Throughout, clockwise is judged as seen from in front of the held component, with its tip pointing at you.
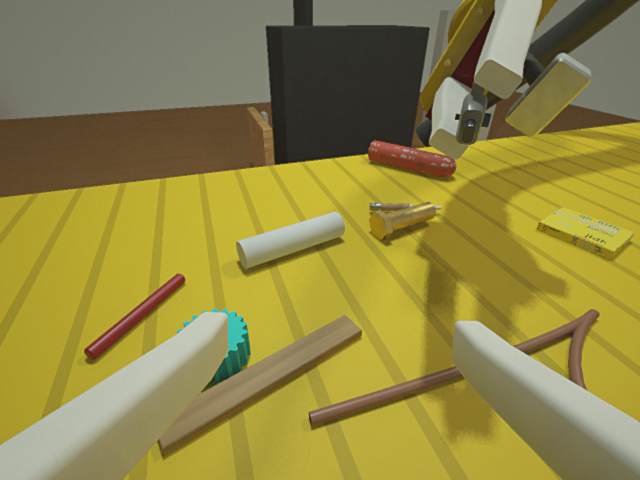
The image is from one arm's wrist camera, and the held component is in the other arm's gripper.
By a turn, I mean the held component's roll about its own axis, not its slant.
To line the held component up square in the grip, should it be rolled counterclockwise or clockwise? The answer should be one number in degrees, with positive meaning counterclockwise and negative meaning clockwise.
-24
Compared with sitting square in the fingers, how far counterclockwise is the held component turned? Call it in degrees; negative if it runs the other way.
24
